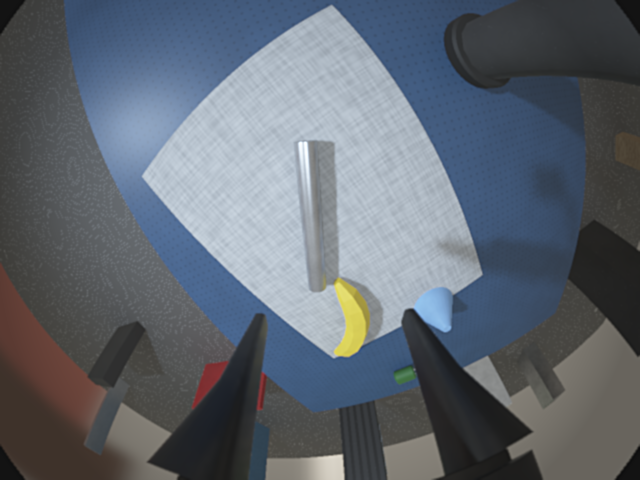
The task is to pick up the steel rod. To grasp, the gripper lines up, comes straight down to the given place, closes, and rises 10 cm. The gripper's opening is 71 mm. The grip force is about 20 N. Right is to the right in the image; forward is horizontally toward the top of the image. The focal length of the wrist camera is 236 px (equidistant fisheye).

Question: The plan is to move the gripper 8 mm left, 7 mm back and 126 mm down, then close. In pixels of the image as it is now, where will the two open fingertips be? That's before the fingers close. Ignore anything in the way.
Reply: [280, 228] and [352, 227]

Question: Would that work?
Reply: No

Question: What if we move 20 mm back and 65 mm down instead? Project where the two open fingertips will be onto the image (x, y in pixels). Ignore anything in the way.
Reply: [283, 277] and [373, 275]

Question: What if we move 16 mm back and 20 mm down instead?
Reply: [275, 315] and [388, 312]

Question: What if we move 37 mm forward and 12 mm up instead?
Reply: [249, 276] and [429, 272]

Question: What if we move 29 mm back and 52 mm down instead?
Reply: [282, 296] and [375, 294]

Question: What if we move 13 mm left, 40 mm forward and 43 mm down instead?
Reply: [250, 216] and [371, 214]

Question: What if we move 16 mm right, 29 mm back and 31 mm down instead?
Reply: [302, 316] and [401, 311]

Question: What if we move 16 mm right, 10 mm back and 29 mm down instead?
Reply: [300, 298] and [408, 293]

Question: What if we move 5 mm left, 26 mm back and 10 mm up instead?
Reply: [262, 363] and [388, 359]
